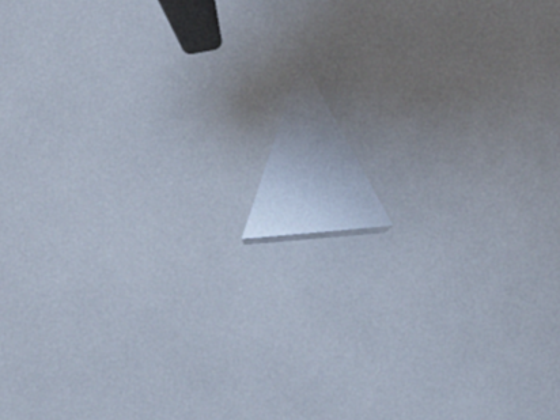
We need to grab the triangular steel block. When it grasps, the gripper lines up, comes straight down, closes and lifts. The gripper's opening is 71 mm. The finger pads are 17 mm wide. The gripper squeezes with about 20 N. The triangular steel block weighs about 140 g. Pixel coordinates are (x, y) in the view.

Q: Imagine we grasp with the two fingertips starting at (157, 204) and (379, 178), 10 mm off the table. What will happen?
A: It's held firmly, and lifts cleanly.
